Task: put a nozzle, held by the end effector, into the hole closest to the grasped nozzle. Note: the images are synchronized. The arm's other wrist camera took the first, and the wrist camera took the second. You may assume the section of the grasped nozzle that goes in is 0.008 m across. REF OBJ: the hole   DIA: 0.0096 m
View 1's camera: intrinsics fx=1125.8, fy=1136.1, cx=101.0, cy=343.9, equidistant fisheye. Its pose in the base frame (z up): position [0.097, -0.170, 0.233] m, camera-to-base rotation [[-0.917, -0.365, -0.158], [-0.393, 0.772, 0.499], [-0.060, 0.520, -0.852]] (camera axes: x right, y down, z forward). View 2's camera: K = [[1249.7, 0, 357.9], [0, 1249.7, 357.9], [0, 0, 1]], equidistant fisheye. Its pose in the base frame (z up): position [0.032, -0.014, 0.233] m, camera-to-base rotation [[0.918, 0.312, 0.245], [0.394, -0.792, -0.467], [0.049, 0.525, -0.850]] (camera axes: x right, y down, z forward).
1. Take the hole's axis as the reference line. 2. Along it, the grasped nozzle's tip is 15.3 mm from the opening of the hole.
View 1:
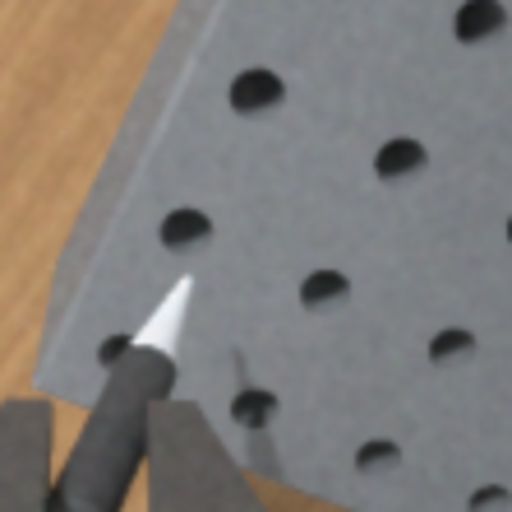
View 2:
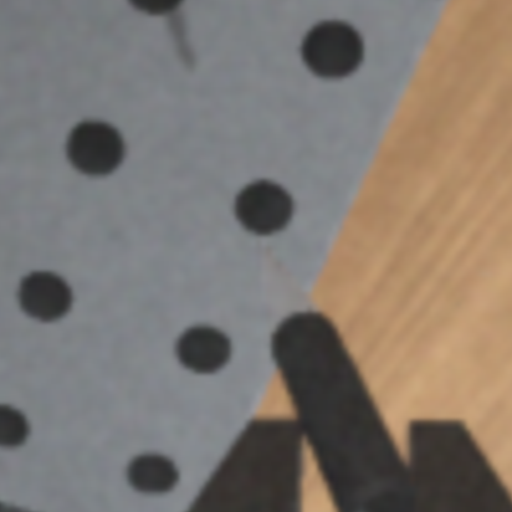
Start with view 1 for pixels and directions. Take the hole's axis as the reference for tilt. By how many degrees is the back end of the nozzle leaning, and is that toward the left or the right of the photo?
12°, toward the left.

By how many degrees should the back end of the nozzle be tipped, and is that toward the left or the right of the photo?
12°, toward the right.
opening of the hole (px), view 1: (186, 232)
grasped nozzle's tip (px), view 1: (188, 280)
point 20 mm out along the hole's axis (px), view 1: (187, 287)
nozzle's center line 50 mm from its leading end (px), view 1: (106, 457)
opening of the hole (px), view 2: (263, 207)
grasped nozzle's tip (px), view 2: (260, 244)
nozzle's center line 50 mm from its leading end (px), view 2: (348, 436)
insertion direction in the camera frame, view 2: [-0.05, -0.53, 0.85]
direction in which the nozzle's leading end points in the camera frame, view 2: [-0.26, -0.51, 0.82]
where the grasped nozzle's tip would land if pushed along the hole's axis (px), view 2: (262, 200)
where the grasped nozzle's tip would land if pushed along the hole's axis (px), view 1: (187, 239)

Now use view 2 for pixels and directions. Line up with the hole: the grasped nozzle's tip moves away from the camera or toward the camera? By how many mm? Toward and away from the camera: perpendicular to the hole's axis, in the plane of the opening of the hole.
away, 1 mm

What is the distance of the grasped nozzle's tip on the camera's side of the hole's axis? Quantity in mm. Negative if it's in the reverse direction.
1
